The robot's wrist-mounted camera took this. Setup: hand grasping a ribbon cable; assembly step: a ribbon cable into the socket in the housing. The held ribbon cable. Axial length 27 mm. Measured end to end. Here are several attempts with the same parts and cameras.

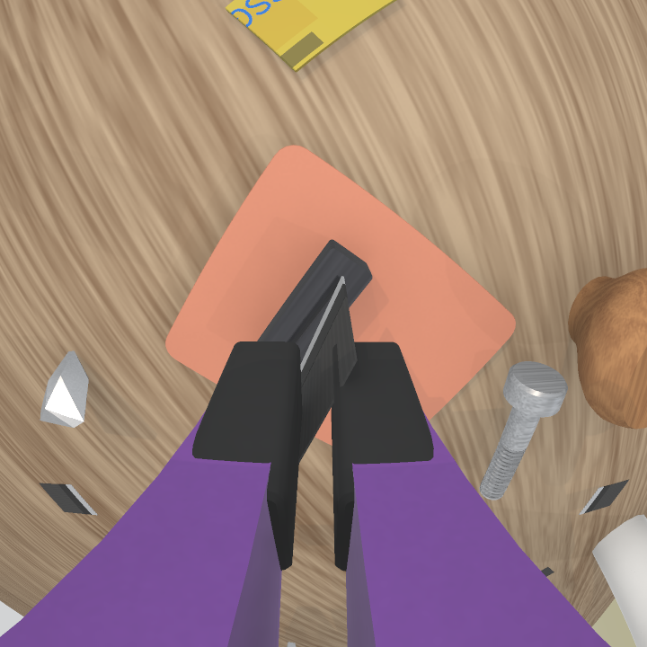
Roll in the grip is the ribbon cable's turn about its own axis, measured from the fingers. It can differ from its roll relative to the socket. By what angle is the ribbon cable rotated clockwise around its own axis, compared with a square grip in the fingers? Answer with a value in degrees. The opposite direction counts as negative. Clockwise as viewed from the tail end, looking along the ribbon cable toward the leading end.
23

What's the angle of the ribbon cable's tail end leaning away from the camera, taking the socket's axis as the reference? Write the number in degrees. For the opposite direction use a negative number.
0

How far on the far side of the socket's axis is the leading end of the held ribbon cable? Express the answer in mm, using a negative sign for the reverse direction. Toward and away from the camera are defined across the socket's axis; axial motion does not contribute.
-3

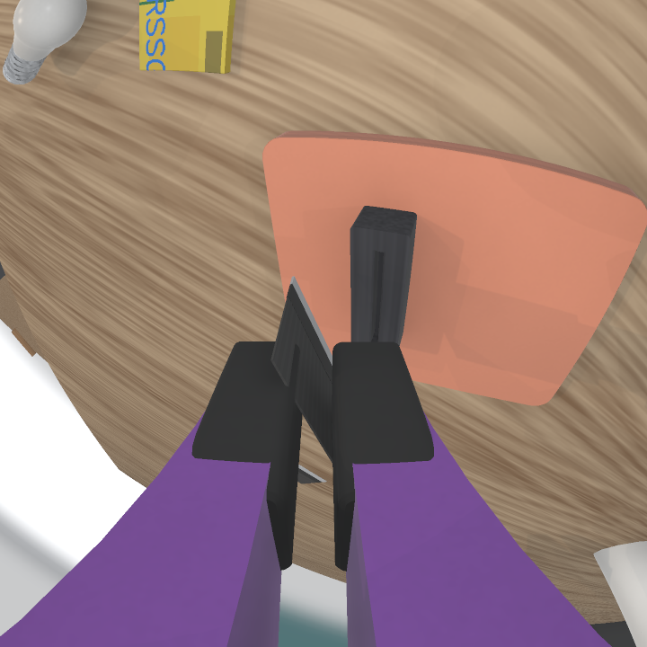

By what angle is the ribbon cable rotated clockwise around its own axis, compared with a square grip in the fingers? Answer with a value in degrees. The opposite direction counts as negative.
-23

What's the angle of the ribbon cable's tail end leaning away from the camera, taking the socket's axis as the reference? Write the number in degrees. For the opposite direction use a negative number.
-25

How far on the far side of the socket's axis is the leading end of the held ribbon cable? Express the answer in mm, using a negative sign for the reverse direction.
2

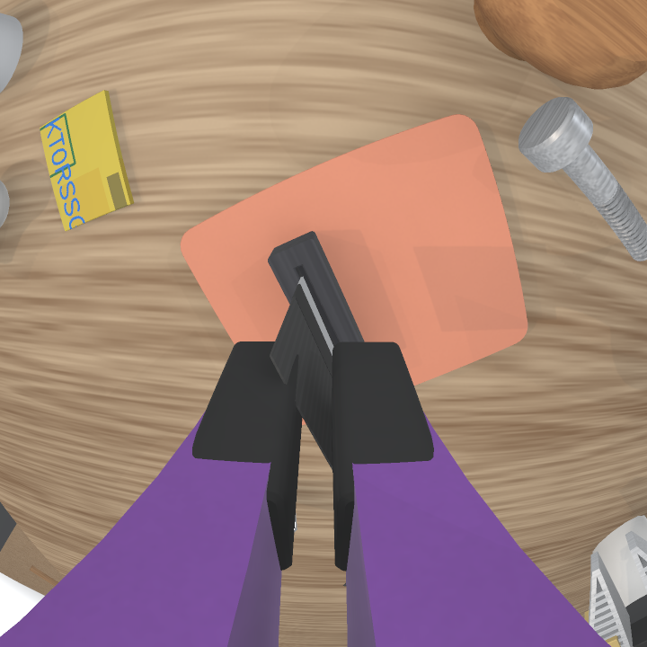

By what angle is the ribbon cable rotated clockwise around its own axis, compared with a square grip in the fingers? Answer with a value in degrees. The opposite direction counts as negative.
-22

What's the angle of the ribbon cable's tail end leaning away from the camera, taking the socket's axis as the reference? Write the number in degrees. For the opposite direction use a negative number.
-1

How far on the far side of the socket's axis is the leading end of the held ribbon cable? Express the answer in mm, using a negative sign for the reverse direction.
-2

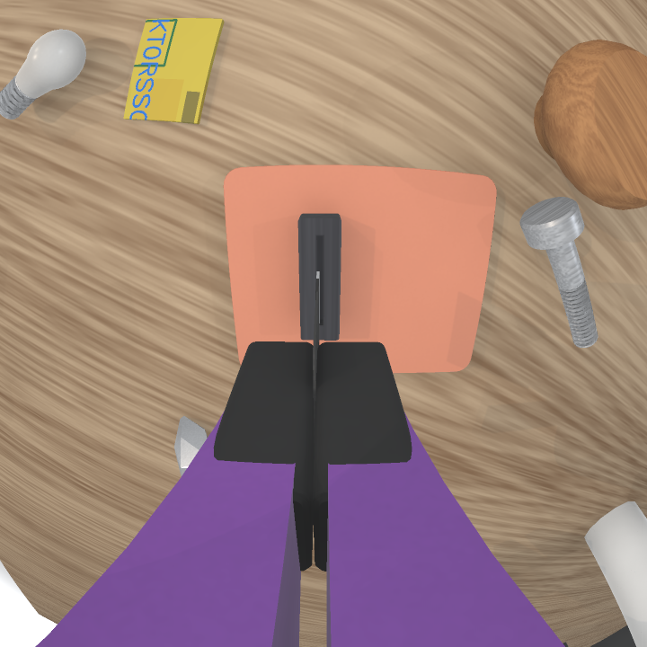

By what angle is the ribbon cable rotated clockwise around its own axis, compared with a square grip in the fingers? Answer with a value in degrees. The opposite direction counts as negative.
0

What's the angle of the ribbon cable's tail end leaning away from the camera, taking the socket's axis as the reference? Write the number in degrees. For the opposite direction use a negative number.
0

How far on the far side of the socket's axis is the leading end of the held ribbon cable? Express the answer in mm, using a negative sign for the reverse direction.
0

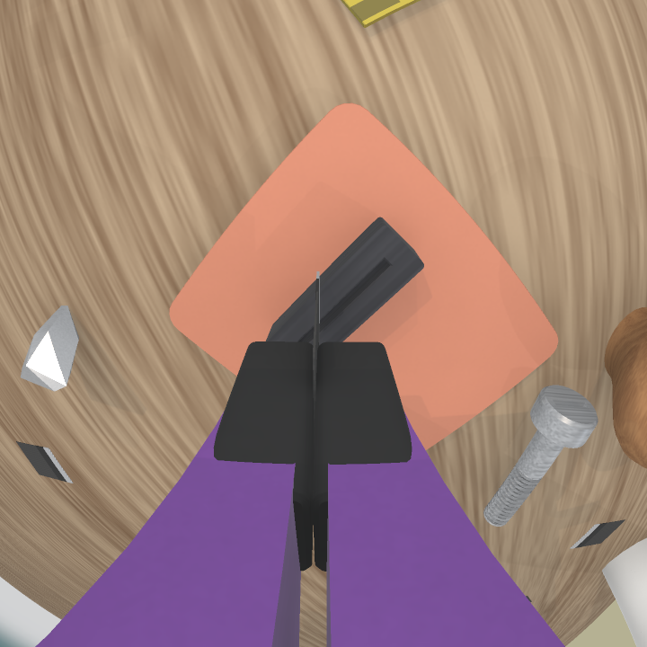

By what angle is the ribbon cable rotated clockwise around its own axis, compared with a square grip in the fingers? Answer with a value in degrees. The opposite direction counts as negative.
0

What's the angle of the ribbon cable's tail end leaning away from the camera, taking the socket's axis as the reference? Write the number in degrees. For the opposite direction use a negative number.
-2

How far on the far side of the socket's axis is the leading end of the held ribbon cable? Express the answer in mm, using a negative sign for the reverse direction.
4

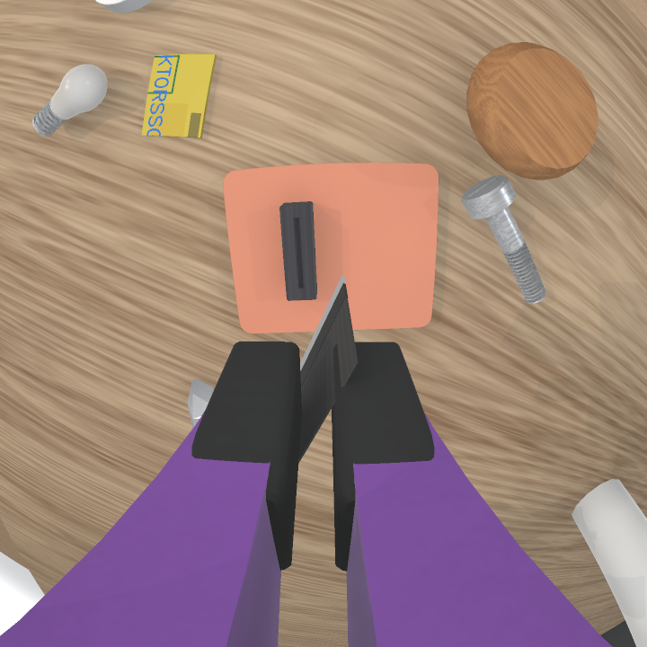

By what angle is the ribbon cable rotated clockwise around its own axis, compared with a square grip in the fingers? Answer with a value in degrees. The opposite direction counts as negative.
23

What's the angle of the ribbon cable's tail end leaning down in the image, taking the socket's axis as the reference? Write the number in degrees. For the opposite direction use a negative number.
1

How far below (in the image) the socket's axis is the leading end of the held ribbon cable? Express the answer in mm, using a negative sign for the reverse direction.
0

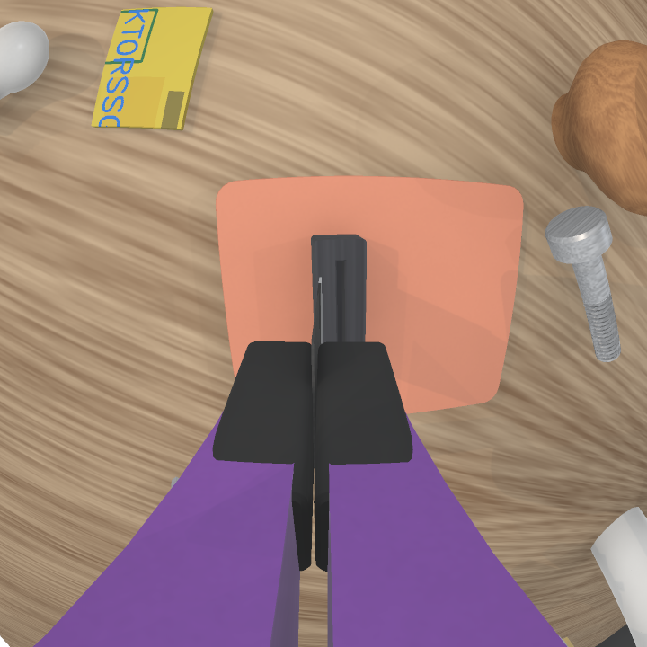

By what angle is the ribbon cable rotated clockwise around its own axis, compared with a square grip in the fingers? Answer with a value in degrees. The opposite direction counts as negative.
0

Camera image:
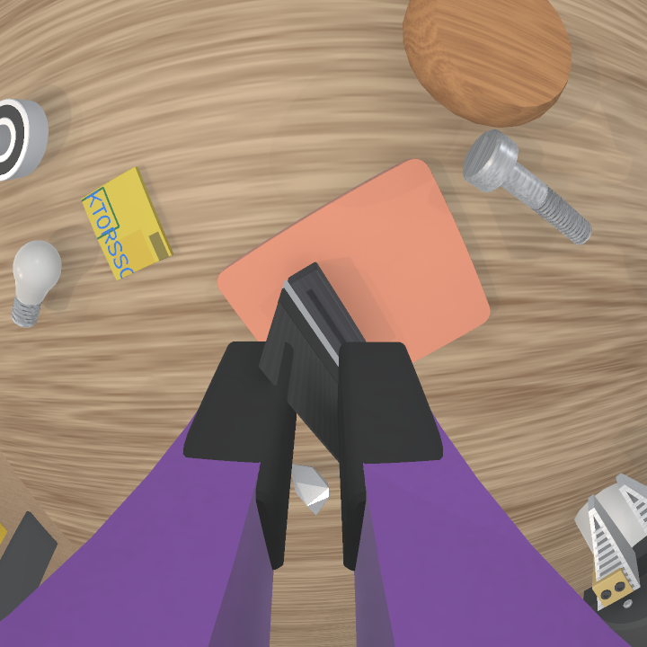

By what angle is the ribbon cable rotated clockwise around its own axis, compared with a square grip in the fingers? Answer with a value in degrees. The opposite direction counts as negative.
-31

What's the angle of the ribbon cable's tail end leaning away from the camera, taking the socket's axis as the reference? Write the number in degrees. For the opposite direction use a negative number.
0

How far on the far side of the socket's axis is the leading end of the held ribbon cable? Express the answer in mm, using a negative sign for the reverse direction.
-17
